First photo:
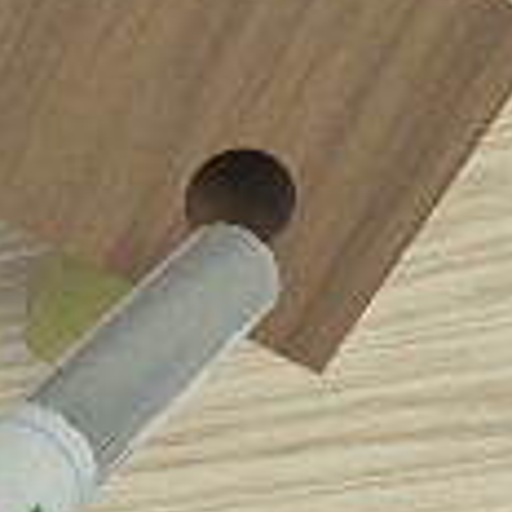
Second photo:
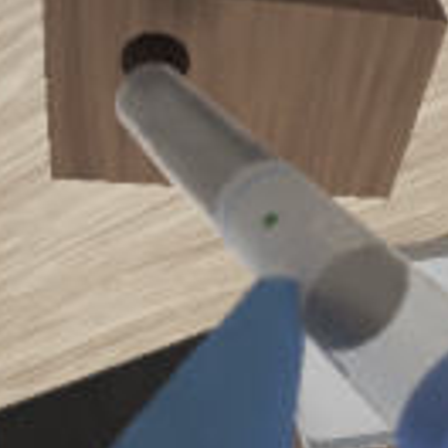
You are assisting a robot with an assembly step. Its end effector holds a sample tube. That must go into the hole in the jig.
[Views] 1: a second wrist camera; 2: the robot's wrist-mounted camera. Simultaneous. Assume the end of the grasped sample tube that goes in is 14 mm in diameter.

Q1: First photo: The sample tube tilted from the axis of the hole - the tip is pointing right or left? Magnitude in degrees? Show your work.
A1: Tip at (231, 271)
50 mm back along its center line: (36, 463)
If it were straight, that would be at (262, 437)
The difference has a component of 231.0 px left
At about 9.58 px/mm, that's 231.0 / 9.58 = 24.1 mm
Its back end leans asin(24.1 / 50) = 29° that way, so its tip points right
=> right, 29°

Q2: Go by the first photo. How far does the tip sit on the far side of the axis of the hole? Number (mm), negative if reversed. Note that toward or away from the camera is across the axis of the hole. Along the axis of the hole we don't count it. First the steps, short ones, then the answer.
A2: The first photo: tip at (231, 271), hole at (239, 201)
The second photo: tip at (149, 97), hole at (155, 61)
Let g be the gap along the axis, d the offset away from the first photo's camera, and s the offset to the right in the first photo
s ≈ -2.7 mm
In the first photo it looks 8.4 mm out along the axis: 0.3 g + 0.95 d + 0.02 s = 8.4
In the second photo it looks 6.8 mm out along the axis: 0.58 g - 0.59 d + 0.57 s = 6.8
Solving: g = 17.7 mm, d = 3.3 mm
=> +3.3
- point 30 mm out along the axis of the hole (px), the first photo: (255, 275)
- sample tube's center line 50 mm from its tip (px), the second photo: (264, 210)
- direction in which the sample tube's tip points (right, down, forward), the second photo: [-0.53, -0.40, 0.75]
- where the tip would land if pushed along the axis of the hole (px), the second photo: (155, 45)
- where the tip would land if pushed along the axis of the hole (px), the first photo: (224, 228)

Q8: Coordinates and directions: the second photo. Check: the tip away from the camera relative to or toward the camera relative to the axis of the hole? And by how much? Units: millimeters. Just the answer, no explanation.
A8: toward, 4.2 mm

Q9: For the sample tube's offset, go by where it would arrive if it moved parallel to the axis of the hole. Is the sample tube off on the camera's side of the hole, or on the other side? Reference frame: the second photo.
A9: the camera's side

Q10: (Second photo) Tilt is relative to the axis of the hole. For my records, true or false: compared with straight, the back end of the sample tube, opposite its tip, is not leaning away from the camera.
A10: True
